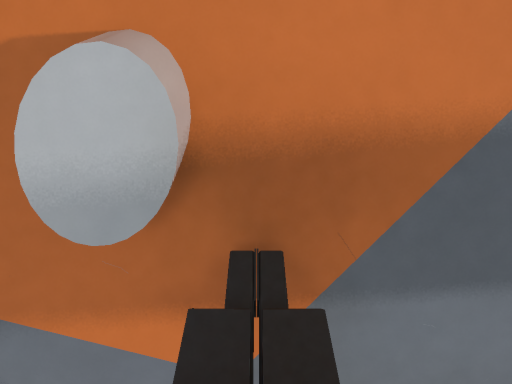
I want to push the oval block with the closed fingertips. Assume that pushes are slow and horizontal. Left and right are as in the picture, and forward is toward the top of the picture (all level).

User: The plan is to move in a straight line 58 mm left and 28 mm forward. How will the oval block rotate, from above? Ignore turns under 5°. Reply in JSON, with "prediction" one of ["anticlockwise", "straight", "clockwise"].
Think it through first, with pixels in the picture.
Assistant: The push goes from (256, 256) to (102, 204).
In the picture, it goes mostly left.
The center of mass is at (109, 149).
The push's line passes below the center of mass.
Pushing left, below the center of mass, turns it clockwise.
Answer: {"prediction": "clockwise"}
